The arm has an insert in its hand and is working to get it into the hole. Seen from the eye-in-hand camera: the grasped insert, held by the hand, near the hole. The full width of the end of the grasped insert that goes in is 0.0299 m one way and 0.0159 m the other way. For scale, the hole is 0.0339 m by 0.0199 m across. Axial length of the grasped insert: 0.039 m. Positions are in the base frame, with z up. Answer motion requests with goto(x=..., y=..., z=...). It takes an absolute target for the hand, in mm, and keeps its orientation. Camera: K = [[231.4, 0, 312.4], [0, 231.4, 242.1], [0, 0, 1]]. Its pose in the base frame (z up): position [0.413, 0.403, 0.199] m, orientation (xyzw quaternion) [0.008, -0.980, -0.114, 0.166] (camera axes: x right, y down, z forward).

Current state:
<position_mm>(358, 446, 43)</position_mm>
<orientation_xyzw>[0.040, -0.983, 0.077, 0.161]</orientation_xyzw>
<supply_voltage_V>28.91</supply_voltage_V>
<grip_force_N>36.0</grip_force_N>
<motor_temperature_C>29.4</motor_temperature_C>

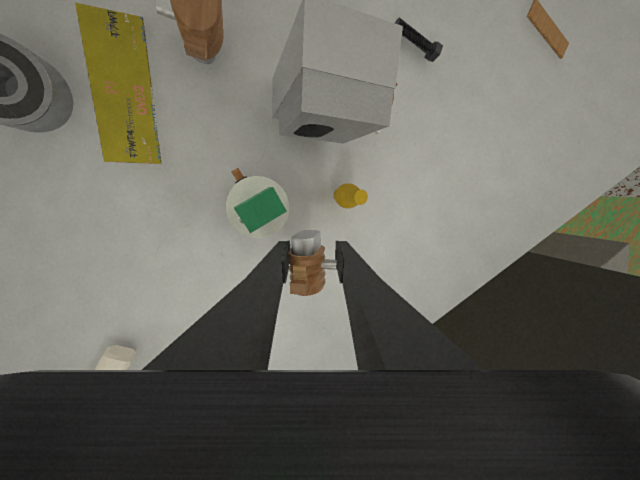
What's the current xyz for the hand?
(358, 446, 43)
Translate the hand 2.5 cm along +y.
goto(x=358, y=471, z=43)
